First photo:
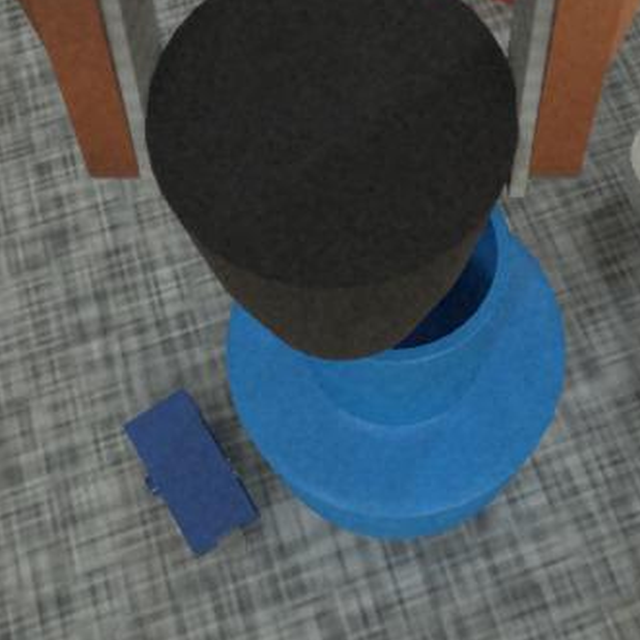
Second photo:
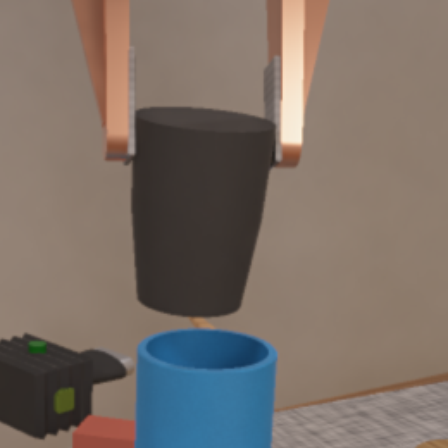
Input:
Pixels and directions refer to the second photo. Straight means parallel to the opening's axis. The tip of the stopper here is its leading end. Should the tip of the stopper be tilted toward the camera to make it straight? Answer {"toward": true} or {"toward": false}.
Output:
{"toward": true}
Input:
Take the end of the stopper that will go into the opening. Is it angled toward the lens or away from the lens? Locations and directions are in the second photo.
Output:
Away from the lens
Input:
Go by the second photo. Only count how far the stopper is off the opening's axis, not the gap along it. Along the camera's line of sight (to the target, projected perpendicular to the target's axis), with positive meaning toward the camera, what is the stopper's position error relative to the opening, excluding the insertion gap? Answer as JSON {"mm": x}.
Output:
{"mm": 10.0}
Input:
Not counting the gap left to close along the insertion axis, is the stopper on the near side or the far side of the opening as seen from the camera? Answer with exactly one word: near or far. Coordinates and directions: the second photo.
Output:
near
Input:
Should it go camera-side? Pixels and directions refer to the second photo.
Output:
No.
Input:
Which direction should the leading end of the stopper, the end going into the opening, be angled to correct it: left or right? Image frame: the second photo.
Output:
right
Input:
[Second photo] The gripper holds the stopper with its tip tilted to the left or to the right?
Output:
The tip is tilted to the left.
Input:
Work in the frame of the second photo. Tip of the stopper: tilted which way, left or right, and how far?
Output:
3° to the left
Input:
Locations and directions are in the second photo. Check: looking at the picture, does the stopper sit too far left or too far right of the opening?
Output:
Too far left
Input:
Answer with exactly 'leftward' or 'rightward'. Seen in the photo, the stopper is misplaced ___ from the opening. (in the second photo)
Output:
leftward
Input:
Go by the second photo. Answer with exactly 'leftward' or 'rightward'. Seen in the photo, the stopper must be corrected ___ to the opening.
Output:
rightward
